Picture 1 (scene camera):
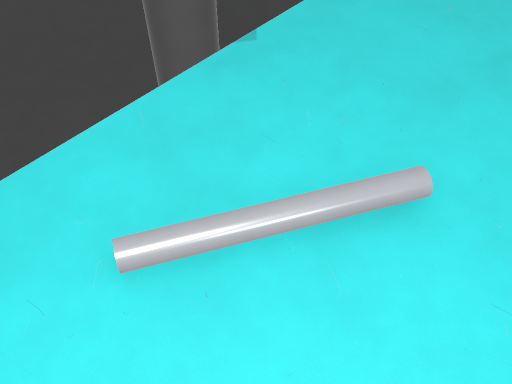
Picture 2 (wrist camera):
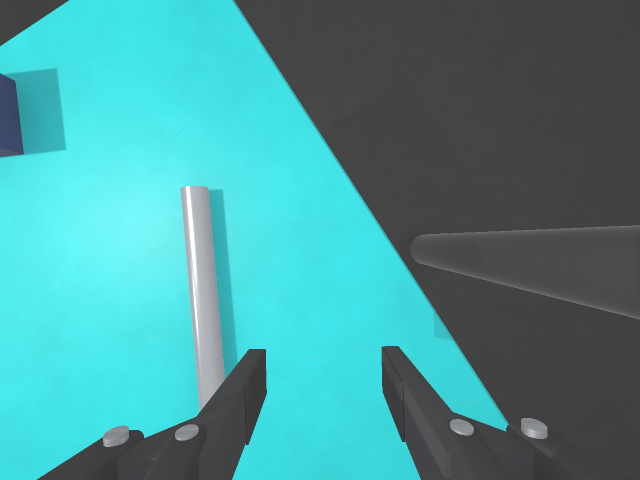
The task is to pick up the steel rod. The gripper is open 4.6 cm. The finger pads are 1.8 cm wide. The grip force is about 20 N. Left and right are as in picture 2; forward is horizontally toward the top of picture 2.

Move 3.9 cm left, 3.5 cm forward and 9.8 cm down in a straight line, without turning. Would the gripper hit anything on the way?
No
